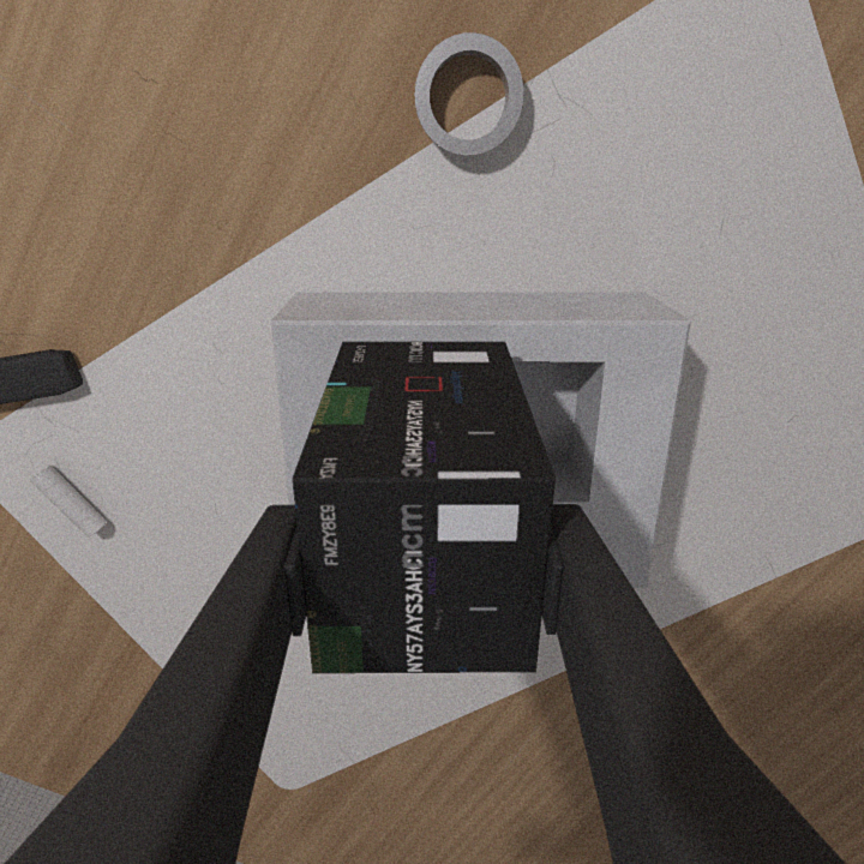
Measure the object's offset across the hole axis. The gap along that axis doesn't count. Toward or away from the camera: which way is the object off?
Toward the camera

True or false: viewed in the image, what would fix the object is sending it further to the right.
True

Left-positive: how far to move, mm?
-25 mm

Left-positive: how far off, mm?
25 mm

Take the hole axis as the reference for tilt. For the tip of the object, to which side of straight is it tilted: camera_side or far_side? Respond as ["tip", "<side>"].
["tip", "camera_side"]
